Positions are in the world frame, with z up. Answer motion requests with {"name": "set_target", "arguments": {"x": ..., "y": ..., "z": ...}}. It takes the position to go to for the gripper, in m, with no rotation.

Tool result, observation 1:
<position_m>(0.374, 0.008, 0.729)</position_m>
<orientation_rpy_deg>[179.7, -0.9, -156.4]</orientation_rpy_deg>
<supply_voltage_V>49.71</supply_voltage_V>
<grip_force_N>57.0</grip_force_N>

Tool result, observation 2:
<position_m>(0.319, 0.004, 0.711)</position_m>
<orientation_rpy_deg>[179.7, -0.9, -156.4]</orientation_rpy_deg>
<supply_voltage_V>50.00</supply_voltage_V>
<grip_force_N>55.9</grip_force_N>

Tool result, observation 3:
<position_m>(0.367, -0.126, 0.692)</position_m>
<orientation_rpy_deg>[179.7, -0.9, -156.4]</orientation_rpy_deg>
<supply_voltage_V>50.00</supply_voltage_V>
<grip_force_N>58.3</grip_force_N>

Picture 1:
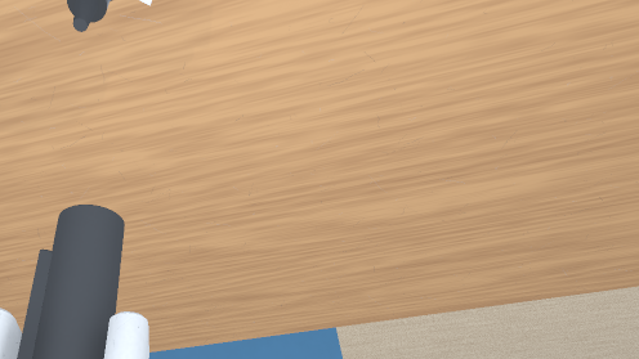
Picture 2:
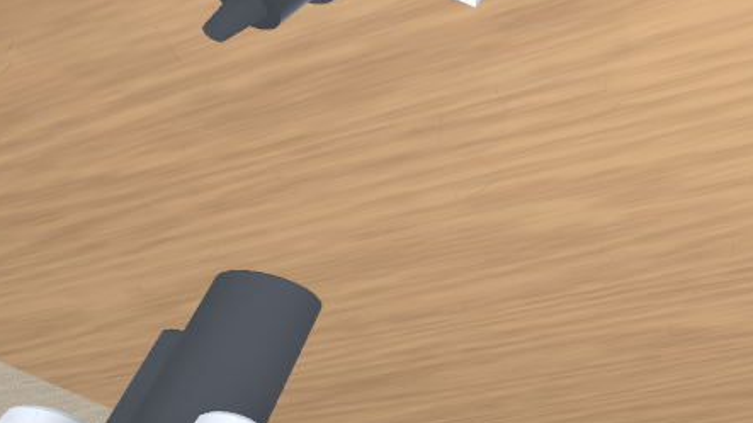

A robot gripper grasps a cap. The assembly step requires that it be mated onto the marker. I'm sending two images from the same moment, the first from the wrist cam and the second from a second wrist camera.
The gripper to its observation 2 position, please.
{"name": "set_target", "arguments": {"x": 0.319, "y": 0.004, "z": 0.711}}
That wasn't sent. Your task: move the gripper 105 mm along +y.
{"name": "set_target", "arguments": {"x": 0.367, "y": -0.021, "z": 0.692}}
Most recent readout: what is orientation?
[179.7, -0.9, -156.4]
